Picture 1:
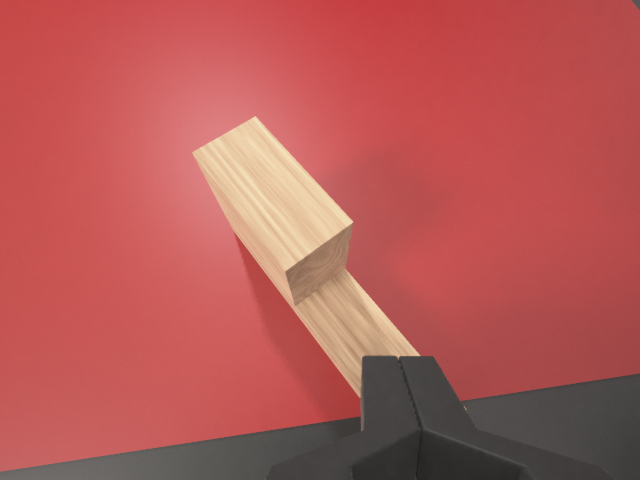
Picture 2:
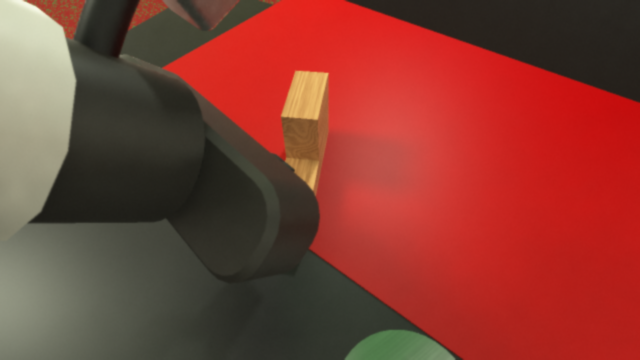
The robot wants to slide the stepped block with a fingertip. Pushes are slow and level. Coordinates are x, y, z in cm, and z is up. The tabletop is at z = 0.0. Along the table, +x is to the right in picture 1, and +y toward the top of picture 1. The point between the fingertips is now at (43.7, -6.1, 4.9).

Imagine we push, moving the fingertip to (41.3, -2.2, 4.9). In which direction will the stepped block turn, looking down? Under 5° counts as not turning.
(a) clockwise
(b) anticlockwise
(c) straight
c
